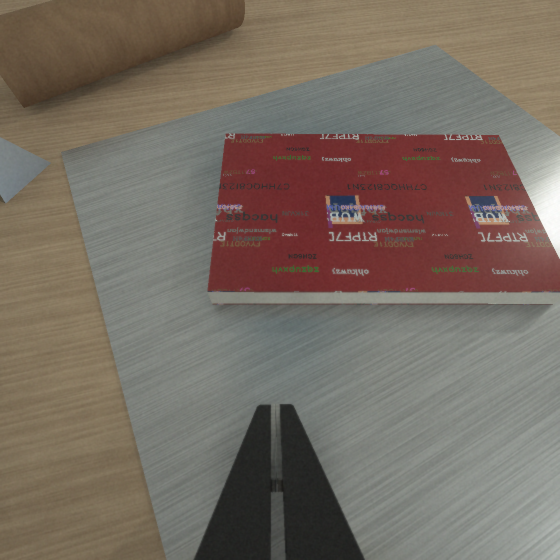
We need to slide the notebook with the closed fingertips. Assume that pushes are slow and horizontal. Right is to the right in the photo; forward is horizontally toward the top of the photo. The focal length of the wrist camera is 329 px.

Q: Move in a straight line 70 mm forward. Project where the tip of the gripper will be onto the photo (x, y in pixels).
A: (275, 242)

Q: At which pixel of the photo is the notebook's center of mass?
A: (371, 210)

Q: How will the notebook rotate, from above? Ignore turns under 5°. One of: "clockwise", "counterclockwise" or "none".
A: clockwise

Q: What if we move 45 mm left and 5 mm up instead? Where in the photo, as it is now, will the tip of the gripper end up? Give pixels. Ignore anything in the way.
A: (140, 406)

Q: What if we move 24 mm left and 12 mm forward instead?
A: (209, 374)
